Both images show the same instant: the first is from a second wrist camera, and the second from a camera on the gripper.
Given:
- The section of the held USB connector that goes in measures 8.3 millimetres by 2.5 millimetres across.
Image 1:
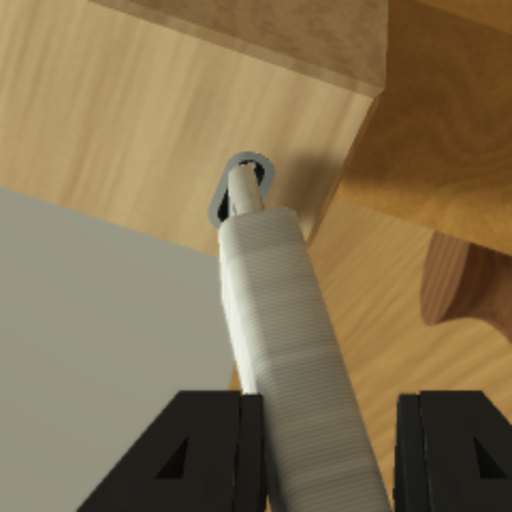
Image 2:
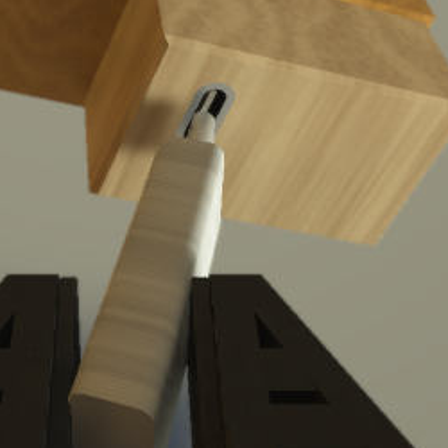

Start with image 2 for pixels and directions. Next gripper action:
Swing the held USB connector's back end 18° right and 11° farther from the camera, pivoting on its tip. Turn it 20° clockwise, as seen from its back end. Move the held USB connector 1 mm right and 2 mm closer to the camera. Then push it straight in.
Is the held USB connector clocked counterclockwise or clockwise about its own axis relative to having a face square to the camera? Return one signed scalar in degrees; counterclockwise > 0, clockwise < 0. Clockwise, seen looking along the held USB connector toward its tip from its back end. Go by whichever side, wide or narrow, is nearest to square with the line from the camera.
11
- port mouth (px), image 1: [240, 193]
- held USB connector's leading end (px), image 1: [241, 194]
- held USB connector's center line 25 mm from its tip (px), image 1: [310, 446]
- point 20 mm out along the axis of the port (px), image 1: [204, 365]
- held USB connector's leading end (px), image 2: [203, 140]
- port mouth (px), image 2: [204, 116]
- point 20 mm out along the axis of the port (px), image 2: [237, 269]
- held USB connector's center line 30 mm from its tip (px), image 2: [136, 367]
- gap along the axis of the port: 2 mm
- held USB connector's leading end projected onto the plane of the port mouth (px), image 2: [200, 127]
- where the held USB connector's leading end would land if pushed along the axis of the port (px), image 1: [244, 179]
